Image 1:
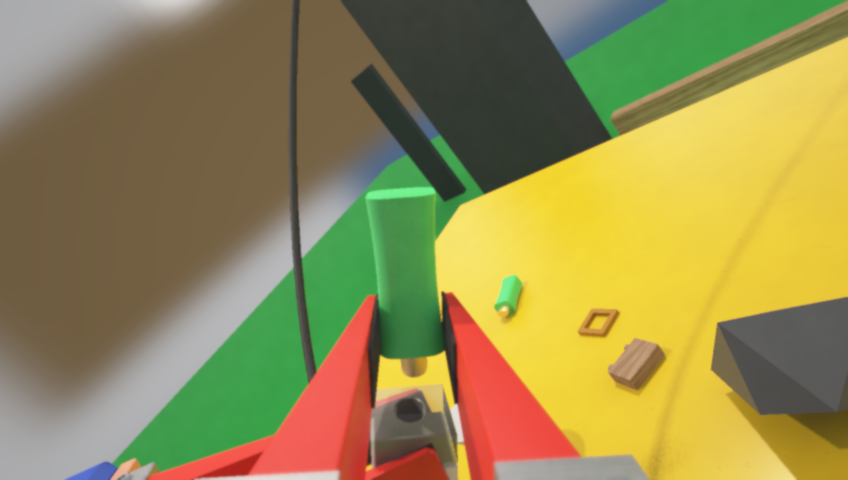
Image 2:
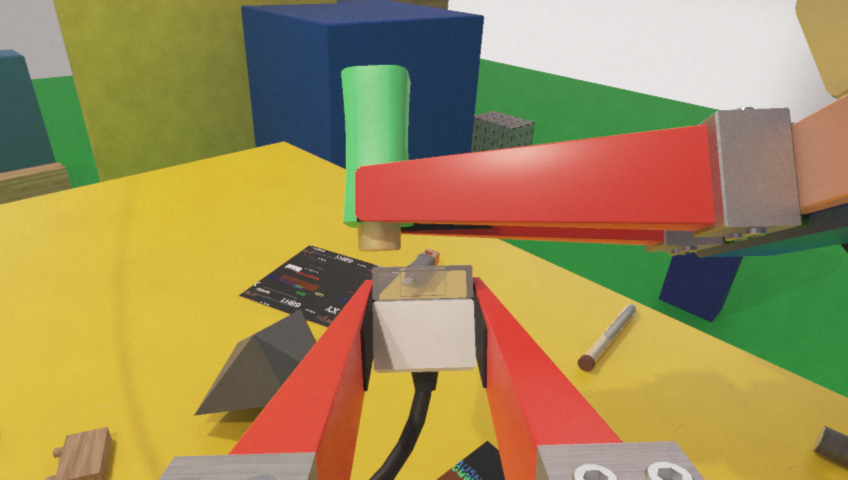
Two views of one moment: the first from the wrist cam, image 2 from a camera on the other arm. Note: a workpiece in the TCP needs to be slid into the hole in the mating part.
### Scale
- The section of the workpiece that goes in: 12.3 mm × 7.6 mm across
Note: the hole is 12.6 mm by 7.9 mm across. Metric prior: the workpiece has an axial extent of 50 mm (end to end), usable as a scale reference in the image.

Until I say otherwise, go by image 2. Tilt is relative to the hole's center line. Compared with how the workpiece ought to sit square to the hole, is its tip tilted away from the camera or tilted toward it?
Away from the camera
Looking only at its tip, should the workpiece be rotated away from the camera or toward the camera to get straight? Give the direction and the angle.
Toward the camera, 2°
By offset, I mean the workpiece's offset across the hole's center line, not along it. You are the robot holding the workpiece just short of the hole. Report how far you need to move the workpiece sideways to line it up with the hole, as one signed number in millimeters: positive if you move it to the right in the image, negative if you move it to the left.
+12 mm
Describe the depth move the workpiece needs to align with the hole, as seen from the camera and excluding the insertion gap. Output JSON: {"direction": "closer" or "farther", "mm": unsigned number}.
{"direction": "closer", "mm": 3}
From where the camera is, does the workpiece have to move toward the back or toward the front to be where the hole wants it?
front
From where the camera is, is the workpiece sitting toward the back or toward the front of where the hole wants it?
back
